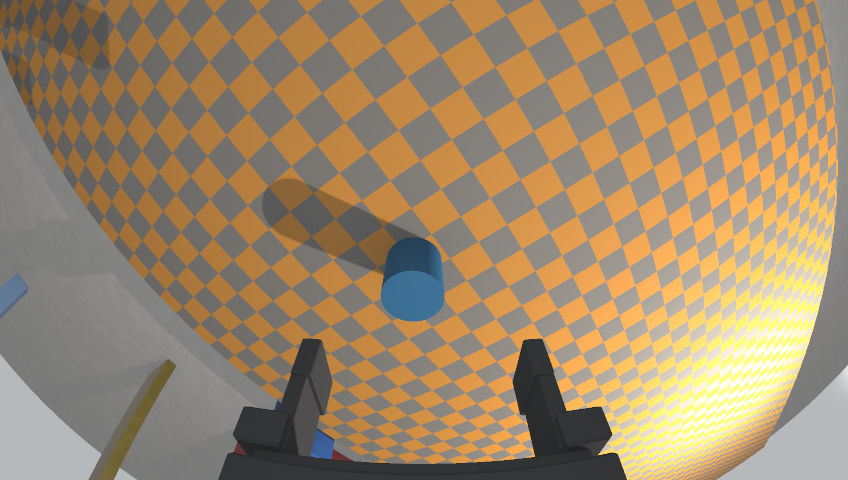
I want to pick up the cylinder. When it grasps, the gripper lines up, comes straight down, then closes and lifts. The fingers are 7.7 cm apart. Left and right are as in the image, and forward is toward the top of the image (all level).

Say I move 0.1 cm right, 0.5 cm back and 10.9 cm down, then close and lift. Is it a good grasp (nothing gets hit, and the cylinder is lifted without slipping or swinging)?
Yes.

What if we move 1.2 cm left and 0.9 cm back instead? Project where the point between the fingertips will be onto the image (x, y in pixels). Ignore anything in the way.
(393, 379)

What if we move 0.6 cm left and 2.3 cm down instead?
(409, 327)

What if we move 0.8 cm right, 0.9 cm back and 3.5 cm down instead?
(438, 324)

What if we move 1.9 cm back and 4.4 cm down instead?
(422, 327)

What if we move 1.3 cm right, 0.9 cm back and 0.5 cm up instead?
(455, 388)

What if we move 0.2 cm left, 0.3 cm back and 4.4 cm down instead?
(418, 303)

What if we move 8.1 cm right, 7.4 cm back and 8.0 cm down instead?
(533, 346)

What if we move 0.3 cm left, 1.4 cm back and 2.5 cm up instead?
(413, 435)
